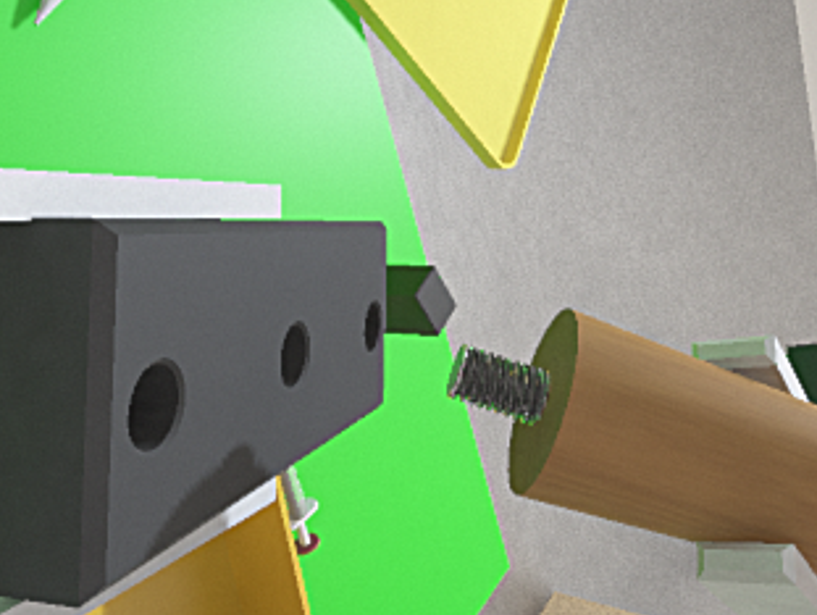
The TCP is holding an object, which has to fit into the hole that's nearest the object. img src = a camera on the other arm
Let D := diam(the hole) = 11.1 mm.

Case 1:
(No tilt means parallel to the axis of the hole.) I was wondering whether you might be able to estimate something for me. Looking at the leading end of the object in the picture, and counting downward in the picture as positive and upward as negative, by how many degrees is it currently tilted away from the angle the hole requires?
-14°

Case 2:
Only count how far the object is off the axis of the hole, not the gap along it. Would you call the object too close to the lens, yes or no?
No

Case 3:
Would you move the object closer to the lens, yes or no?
Yes

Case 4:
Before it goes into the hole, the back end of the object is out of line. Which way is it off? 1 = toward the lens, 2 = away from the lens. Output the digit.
2

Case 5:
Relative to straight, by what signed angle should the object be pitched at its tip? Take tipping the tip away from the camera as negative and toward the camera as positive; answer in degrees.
-22°
